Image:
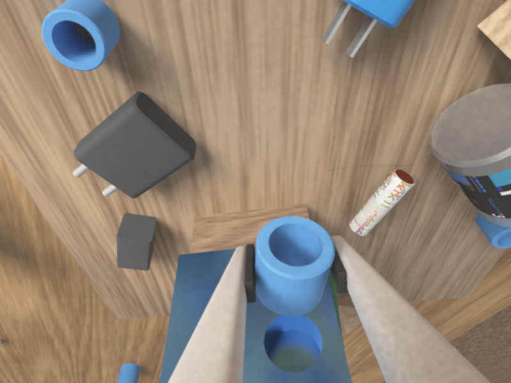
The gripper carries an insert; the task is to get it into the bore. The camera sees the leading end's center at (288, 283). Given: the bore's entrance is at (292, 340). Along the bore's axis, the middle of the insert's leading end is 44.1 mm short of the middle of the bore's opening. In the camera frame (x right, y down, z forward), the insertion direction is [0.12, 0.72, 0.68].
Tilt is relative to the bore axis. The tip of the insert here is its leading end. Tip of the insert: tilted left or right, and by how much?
Left by 8°
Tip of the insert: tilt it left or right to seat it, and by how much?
Right by 8°
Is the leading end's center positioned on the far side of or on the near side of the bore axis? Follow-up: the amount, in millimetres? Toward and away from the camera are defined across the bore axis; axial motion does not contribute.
Far side, 0.7 mm
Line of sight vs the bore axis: 22°
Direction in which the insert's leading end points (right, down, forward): [-0.02, 0.73, 0.68]
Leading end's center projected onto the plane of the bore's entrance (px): (293, 339)
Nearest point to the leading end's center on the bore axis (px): (286, 285)
